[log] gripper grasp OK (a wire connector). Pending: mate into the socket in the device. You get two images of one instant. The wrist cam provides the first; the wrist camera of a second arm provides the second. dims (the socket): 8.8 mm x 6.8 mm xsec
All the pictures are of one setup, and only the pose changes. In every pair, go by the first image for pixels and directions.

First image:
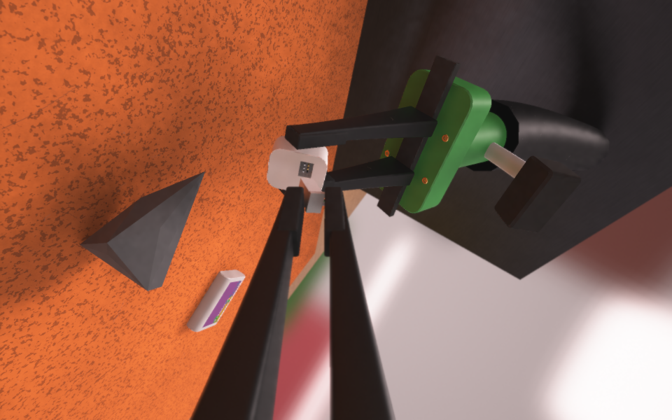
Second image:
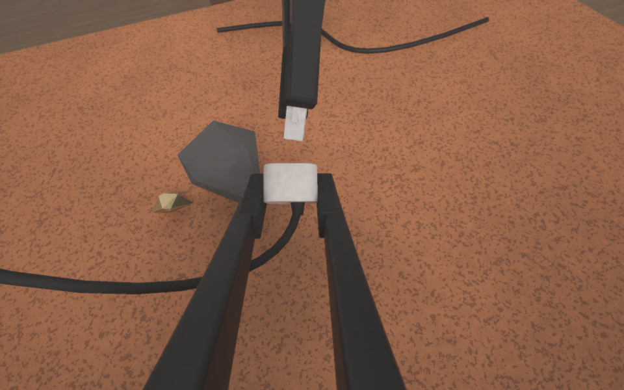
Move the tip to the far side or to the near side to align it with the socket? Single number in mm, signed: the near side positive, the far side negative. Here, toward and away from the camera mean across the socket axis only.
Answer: 2
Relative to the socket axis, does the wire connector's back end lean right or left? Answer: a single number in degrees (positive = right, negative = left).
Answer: 20
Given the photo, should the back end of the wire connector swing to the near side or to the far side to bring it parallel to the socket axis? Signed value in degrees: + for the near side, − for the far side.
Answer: -7
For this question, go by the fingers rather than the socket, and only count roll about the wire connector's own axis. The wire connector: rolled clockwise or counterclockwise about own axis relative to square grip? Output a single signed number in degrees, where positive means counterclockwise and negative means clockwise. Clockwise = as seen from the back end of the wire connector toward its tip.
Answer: -15
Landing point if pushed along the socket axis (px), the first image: x=306, y=172

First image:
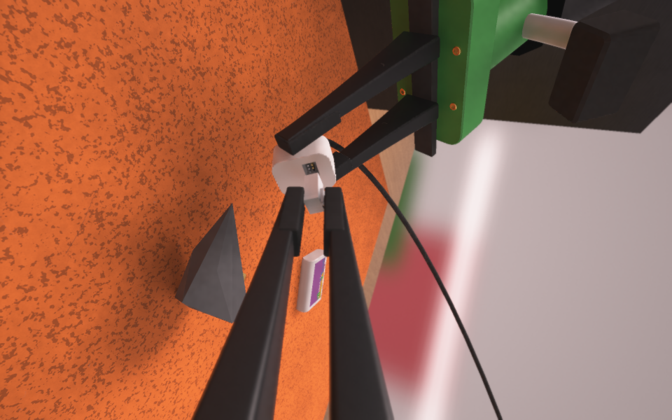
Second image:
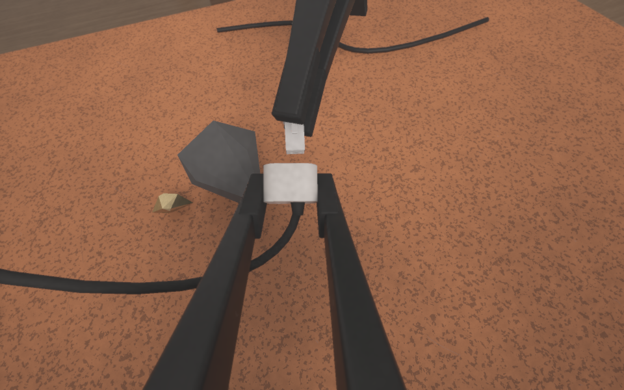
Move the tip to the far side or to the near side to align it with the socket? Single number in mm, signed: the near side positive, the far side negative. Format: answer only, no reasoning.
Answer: 1
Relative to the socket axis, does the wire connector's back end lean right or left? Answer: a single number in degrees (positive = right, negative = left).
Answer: -2
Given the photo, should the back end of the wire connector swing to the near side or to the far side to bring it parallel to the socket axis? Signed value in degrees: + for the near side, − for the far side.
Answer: 3
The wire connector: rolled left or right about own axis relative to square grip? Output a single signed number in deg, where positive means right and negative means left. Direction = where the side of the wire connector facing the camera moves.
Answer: -16
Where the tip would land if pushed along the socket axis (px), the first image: x=313, y=170

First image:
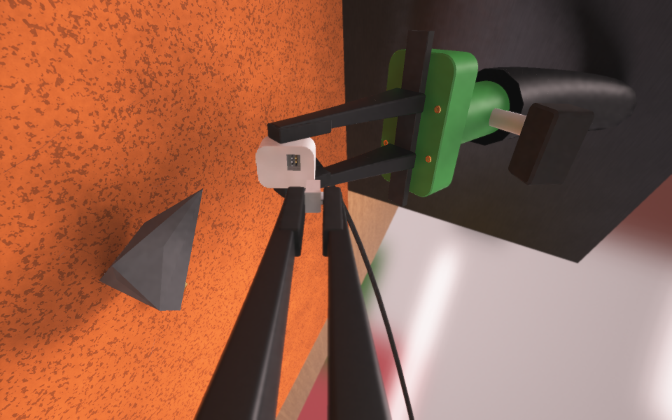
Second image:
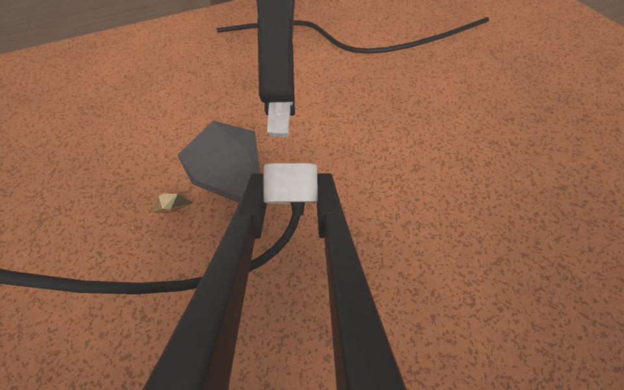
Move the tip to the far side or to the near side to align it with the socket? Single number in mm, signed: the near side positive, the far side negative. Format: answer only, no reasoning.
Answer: 6
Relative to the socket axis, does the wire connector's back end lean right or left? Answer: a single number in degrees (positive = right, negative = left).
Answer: 0
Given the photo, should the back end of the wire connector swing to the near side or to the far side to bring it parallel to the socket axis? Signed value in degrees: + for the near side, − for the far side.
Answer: -4
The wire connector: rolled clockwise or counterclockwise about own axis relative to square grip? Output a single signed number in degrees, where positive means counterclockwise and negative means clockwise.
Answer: 0
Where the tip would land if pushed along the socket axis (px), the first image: x=314, y=176
